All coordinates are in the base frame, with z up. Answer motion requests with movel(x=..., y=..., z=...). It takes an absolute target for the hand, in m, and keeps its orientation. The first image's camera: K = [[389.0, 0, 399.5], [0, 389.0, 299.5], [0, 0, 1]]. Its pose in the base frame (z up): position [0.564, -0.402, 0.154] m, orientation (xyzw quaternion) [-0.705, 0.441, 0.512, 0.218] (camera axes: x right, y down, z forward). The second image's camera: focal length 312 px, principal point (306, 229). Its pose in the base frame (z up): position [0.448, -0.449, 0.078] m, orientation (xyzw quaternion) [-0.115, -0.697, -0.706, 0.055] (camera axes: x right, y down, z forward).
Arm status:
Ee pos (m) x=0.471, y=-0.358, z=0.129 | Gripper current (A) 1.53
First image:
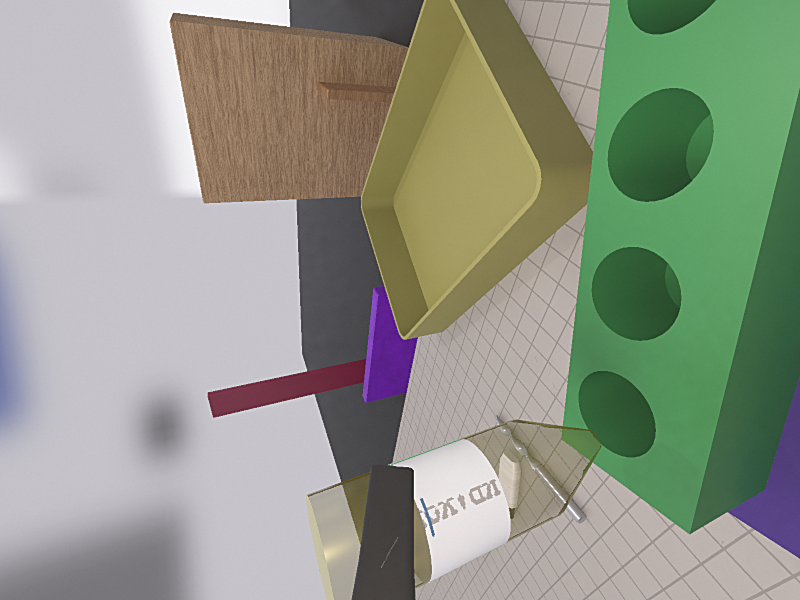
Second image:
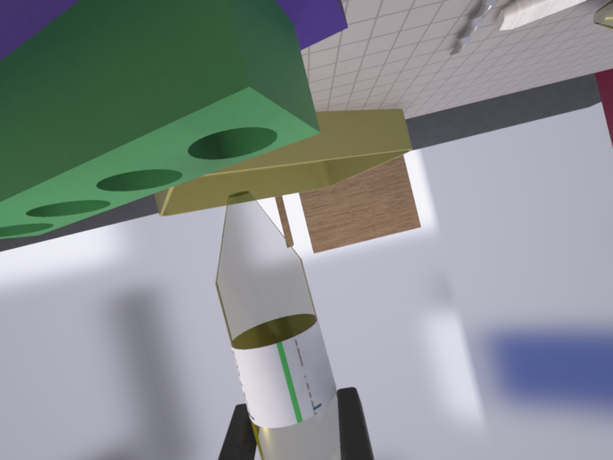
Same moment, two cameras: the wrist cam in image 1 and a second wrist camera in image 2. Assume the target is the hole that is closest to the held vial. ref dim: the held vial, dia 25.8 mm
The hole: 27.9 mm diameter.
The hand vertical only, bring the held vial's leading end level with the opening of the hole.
movel(x=0.471, y=-0.358, z=0.113)
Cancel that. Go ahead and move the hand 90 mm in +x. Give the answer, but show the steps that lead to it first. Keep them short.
Now at x=0.471, y=-0.358, z=0.129
Move by x=0.090, y=0.000, z=0.000
x: 0.471 + 0.090 = 0.561
y: -0.358 + 0.000 = -0.358
z: 0.129 + 0.000 = 0.129
Answer: movel(x=0.561, y=-0.358, z=0.129)
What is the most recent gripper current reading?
1.53 A
